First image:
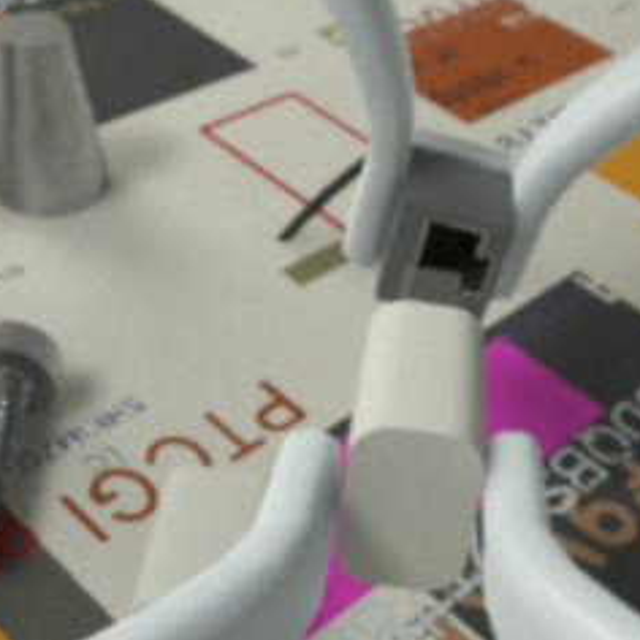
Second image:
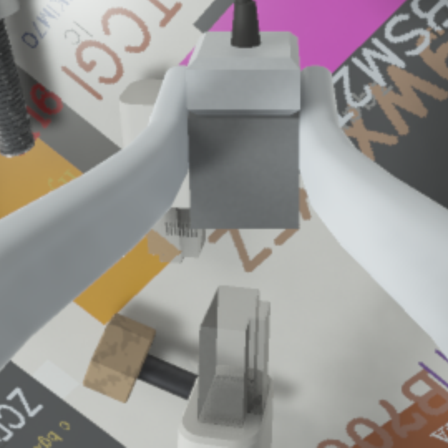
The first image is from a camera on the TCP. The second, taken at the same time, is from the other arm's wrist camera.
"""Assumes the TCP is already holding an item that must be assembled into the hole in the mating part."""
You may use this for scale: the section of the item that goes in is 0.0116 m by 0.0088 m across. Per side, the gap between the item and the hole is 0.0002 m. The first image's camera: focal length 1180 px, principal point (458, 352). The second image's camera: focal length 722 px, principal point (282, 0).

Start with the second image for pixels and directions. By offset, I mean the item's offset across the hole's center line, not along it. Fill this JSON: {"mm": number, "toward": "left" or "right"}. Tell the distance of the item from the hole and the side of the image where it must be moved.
{"mm": 3, "toward": "right"}

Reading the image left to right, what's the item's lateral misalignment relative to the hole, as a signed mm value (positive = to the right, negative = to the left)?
-3 mm

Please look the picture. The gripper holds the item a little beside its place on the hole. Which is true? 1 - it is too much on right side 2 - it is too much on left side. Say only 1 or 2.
2

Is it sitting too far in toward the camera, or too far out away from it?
Too far in toward the camera

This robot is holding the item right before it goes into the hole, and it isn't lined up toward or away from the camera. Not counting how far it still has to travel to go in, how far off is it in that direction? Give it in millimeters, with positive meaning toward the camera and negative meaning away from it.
+2 mm

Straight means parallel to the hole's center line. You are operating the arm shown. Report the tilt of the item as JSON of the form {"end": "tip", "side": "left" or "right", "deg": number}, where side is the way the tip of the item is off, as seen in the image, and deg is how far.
{"end": "tip", "side": "right", "deg": 2.5}

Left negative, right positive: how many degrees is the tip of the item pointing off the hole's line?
2.5°

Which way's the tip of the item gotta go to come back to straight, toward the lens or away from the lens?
Toward
